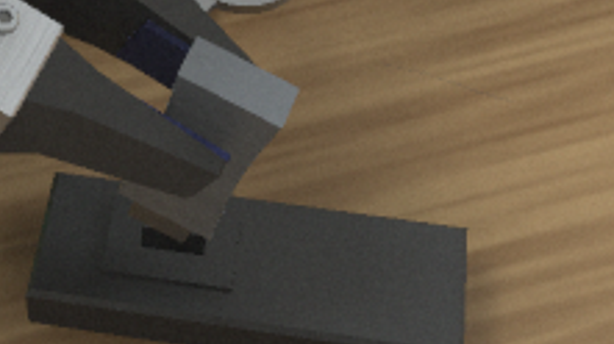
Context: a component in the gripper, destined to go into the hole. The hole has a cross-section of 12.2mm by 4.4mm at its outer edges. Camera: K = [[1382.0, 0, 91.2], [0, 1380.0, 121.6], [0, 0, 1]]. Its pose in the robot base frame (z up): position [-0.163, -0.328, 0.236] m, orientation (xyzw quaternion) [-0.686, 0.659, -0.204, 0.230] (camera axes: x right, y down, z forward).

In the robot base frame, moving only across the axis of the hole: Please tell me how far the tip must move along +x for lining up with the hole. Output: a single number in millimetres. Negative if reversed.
0.6

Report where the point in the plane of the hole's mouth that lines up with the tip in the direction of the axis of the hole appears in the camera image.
(157, 243)

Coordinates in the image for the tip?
(158, 221)

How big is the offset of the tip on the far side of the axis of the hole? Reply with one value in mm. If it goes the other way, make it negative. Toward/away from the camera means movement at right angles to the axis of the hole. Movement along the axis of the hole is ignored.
-0.6

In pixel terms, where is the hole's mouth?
(172, 241)

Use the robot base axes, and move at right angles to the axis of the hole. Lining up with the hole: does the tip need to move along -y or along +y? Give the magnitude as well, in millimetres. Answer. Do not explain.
-y, 2.8 mm

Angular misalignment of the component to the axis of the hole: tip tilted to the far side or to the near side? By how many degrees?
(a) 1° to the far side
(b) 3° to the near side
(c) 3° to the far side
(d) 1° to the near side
b

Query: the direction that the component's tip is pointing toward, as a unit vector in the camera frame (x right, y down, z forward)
[-0.27, 0.58, 0.77]

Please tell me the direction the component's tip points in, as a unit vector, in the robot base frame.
[-0.04, 0.29, -0.96]

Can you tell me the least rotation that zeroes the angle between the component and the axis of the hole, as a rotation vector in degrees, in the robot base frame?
[-17, -2, 0]

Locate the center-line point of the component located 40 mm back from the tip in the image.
(234, 89)

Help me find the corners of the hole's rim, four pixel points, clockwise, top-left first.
(142, 226), (206, 235), (203, 255), (138, 246)

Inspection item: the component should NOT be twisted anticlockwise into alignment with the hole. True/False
False

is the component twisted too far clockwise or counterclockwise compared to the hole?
clockwise

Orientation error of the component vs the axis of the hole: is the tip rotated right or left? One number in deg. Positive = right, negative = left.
-17
